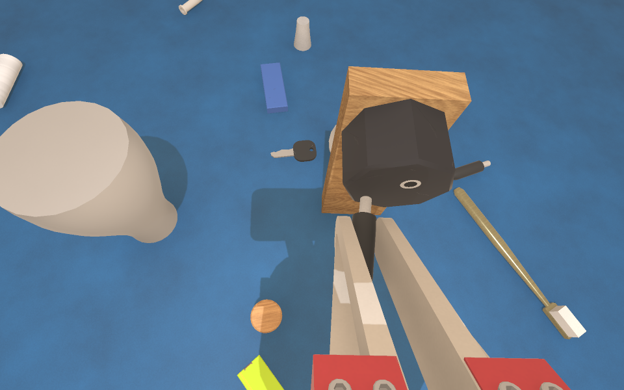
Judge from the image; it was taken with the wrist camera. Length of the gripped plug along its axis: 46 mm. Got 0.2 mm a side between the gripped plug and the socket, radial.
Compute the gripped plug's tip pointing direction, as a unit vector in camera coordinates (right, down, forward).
[0.17, -0.84, 0.51]
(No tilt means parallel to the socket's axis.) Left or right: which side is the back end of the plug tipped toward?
Left
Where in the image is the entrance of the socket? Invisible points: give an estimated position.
(410, 184)
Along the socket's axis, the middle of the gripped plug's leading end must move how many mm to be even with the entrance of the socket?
3.2 mm
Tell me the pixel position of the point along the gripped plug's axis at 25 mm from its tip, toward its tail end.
(361, 245)
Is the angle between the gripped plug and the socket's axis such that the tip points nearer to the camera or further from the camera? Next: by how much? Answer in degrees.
Further, 10°
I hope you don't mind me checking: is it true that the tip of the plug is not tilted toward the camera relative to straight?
Yes
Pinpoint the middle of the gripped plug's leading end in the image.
(366, 197)
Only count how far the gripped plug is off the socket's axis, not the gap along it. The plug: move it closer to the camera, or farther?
Closer
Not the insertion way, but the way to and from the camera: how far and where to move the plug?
4.2 mm closer to the camera
